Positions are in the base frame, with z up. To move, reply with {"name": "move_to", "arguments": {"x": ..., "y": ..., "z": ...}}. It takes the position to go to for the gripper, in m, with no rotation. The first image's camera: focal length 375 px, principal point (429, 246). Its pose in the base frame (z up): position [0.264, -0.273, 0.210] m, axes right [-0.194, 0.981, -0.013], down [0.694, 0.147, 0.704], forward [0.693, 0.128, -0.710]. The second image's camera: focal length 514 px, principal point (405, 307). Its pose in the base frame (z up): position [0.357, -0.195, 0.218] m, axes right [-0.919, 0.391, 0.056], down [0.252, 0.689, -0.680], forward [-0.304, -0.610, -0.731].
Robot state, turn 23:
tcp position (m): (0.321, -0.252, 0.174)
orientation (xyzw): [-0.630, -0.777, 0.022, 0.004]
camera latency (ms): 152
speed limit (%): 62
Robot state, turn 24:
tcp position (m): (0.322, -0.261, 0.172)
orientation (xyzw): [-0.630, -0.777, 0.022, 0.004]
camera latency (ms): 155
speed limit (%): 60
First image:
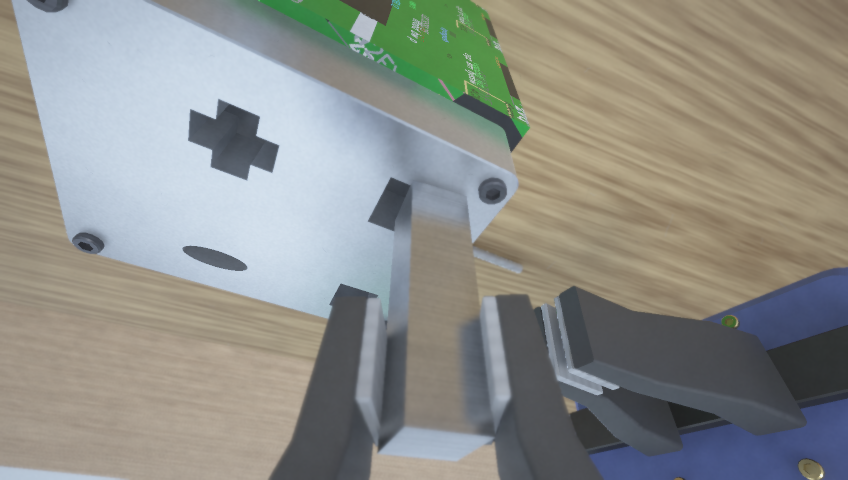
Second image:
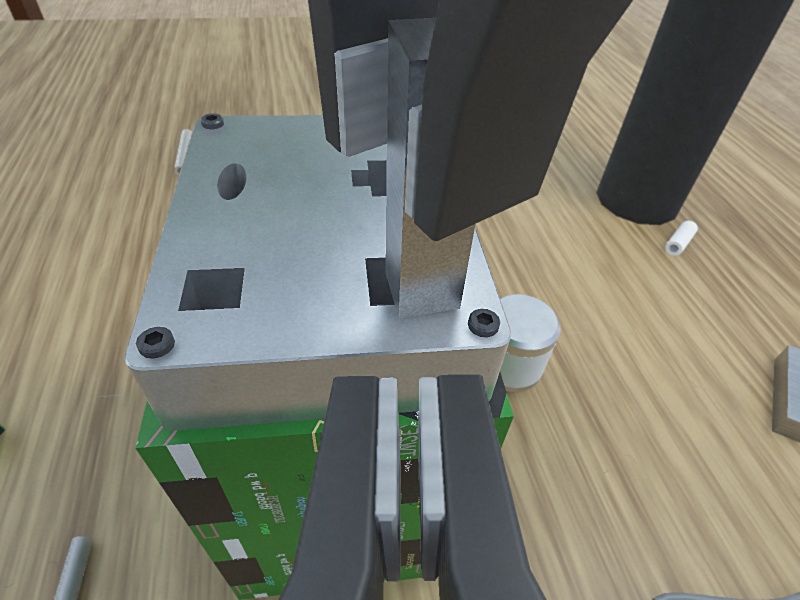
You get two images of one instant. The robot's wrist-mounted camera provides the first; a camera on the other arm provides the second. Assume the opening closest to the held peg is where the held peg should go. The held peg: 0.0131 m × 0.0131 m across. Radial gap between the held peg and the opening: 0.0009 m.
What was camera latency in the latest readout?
155 ms

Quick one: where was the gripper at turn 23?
(0.321, -0.252, 0.174)

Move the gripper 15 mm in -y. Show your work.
Now at (0.322, -0.261, 0.172)
Move by (0.000, -0.015, 0.000)
x: 0.322 + 0.000 = 0.322
y: -0.261 - 0.015 = -0.276
z: 0.172 + 0.000 = 0.172
Answer: {"name": "move_to", "arguments": {"x": 0.322, "y": -0.276, "z": 0.172}}
